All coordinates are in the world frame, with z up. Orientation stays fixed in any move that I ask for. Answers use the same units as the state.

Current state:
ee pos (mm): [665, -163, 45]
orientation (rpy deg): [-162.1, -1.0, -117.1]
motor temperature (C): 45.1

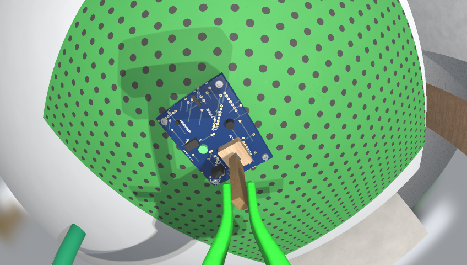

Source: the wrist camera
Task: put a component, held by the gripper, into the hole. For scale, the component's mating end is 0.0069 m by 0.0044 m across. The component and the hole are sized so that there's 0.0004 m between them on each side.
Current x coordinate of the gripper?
665
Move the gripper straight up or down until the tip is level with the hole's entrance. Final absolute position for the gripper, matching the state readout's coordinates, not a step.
[665, -163, 45]
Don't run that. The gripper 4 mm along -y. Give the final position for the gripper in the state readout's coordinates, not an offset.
[665, -167, 45]
